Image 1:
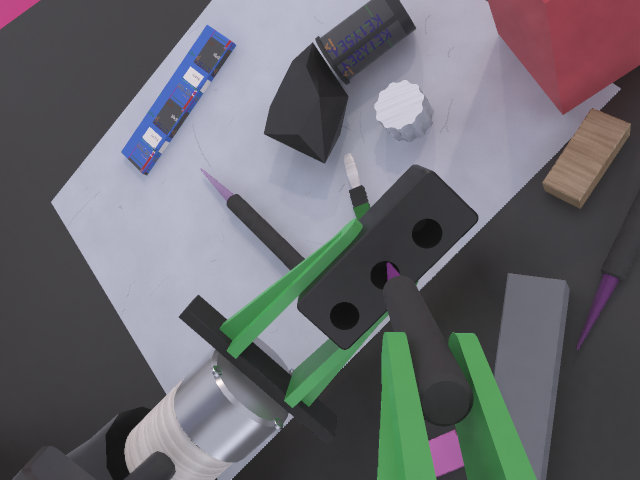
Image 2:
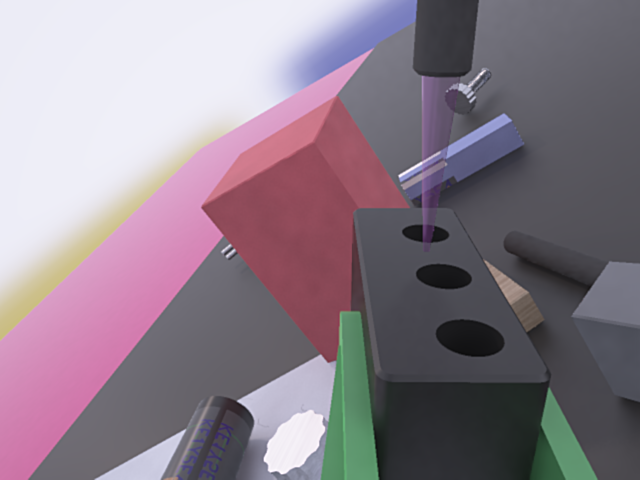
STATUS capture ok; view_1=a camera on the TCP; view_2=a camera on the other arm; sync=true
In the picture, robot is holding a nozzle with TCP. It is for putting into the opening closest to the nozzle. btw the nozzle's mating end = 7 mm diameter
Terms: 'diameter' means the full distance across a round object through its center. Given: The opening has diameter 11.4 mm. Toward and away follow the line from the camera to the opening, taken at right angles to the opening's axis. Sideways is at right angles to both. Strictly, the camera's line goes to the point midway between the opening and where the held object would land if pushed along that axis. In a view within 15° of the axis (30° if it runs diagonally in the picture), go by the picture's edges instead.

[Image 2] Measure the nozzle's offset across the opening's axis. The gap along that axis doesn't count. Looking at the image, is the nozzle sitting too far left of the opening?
Yes
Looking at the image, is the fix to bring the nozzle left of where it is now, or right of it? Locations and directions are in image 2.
The fix is to bring it right.
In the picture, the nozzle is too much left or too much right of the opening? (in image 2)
Too much left
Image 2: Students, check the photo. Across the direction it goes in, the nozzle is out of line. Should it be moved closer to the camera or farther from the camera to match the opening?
Closer
